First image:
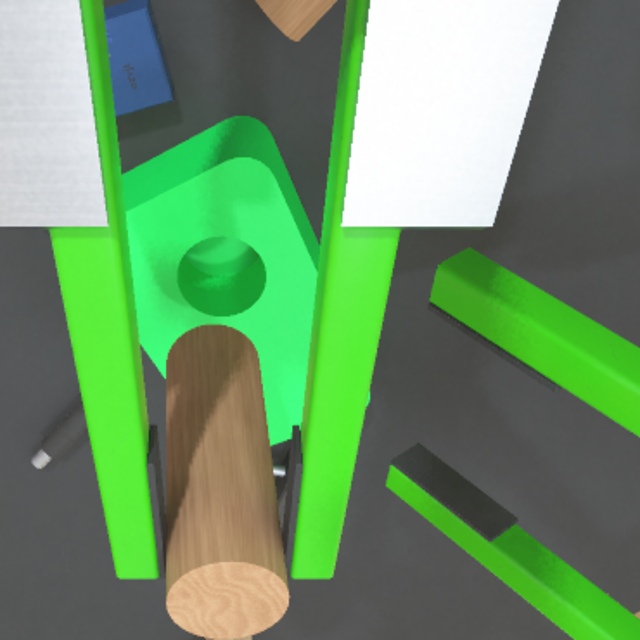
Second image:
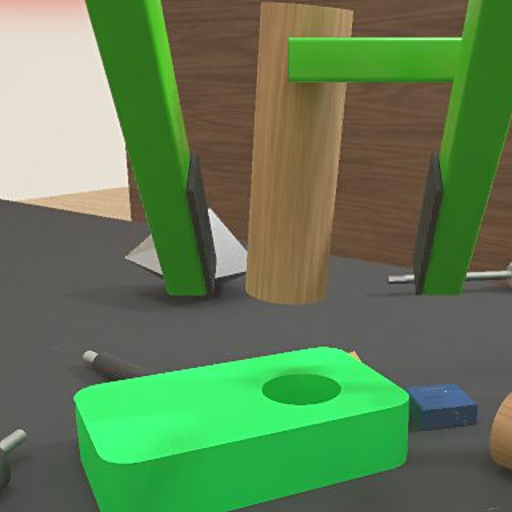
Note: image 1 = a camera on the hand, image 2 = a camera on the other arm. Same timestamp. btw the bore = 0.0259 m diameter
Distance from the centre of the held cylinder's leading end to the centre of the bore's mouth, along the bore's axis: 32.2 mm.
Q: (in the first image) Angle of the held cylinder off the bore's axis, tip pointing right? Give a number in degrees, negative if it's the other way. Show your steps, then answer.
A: Tip at [212, 366]
50 mm back along its center line: [221, 494]
If it were straight, that would be at [211, 507]
The difference has a component of 9.8 px right
At about 4.28 px/mm, that's 9.8 / 4.28 = 2.3 mm
Its rear end leans asin(2.3 / 50) = 3° that way, so its tip points left
Final answer: -3

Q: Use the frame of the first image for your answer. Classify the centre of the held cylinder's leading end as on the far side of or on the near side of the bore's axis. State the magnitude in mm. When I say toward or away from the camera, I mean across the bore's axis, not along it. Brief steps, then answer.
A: The first image: tip at [212, 366], bore at [221, 278]
The second image: tip at [285, 290], bore at [301, 388]
Let g be the gap along the axis, d the offset away from the first image's camera, and s the offset to the right in the first image
s ≈ -2.3 mm
In the first image it looks 22.0 mm out along the axis: 0.56 g + 0.83 d + 0.01 s = 22.0
In the second image it looks 30.6 mm out along the axis: 0.92 g + 0.02 d - 0.39 s = 30.6
Solving: g = 32.2 mm, d = 4.8 mm
Final answer: 4.8 mm to the far side

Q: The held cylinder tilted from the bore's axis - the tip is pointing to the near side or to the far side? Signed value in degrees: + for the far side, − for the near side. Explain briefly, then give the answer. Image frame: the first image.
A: Tip at [212, 366]
50 mm back along its center line: [221, 494]
If it were straight, that would be at [211, 507]
The difference has a component of 12.5 px to the near side
At about 2.83 px/mm, that's 12.5 / 2.83 = 4.4 mm
Its rear end leans asin(4.4 / 50) = 5° that way, so its tip points to the far side
Final answer: 5
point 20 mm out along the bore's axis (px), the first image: [221, 322]
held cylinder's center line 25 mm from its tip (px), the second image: [291, 212]
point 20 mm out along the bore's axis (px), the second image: [301, 330]
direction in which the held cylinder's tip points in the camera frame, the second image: [-0.09, 0.93, 0.35]
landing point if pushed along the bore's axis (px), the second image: [287, 385]
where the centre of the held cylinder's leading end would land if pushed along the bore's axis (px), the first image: [213, 293]

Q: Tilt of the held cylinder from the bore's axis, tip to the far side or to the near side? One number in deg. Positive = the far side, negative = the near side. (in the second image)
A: 3

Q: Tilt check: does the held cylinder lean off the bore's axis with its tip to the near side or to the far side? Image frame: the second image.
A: far side
